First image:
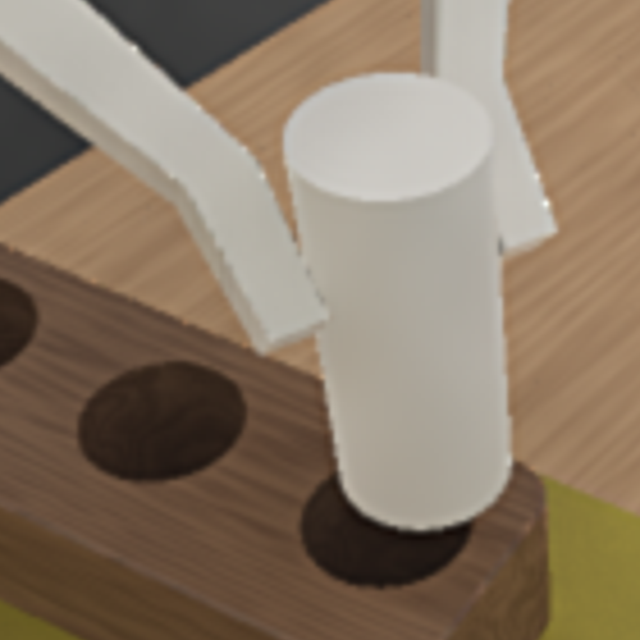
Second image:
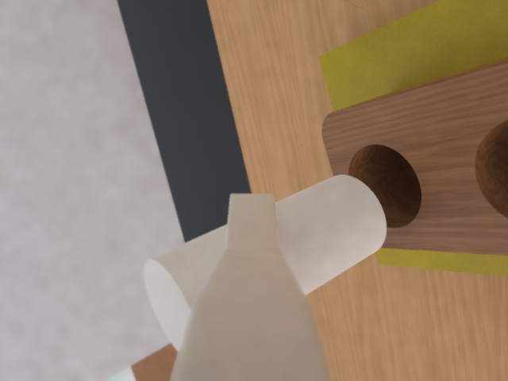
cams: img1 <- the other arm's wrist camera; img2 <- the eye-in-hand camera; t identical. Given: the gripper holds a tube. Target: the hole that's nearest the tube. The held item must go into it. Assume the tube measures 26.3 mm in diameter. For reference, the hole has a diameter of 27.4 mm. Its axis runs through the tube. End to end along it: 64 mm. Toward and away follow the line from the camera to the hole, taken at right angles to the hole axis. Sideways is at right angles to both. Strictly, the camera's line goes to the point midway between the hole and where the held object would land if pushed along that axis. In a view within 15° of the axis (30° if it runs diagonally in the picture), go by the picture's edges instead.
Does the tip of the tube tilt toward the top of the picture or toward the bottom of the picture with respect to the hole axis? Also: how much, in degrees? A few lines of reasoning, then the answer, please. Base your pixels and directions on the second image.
Tip at (353, 214)
50 mm back along its center line: (220, 284)
If it were straight, that would be at (220, 284)
The difference has a component of 0.0 px toward the bottom of the picture
At about 4.03 px/mm, that's 0.0 / 4.03 = 0.0 mm
Its tail end leans asin(0.0 / 50) = 0° that way
=> 0°

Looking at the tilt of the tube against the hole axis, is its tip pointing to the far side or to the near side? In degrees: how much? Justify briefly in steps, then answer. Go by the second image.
Tip at (353, 214)
50 mm back along its center line: (220, 284)
If it were straight, that would be at (220, 284)
The difference has a component of 0.0 px to the near side
At about 1.6 px/mm, that's 0.0 / 1.6 = 0.0 mm
Its tail end leans asin(0.0 / 50) = 0° that way
=> 0°

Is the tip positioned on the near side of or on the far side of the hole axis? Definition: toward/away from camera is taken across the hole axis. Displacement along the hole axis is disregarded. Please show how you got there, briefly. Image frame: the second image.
The second image: tip at (353, 214), hole at (382, 187)
The first image: tip at (426, 468), hole at (387, 519)
Let g be the gap along the axis, d the offset away from the second image's camera, and s the offset downward in the second image
s ≈ 3.3 mm
In the second image it looks 11.5 mm out along the axis: 0.69 g + 0.73 d - 0.01 s = 11.5
In the first image it looks 7.1 mm out along the axis: 0.64 g - 0.29 d + 0.71 s = 7.1
Solving: g = 10.2 mm, d = 6.1 mm
=> Far side
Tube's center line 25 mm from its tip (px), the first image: (413, 353)
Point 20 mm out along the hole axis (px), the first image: (375, 435)
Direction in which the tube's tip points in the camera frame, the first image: [-0.05, 0.66, 0.75]
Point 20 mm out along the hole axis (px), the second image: (338, 209)
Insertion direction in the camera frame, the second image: [0.78, -0.32, 0.53]
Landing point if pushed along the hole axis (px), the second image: (374, 202)
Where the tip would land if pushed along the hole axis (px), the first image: (431, 510)

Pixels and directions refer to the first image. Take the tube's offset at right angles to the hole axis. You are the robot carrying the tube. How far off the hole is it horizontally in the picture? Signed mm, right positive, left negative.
+7.0 mm
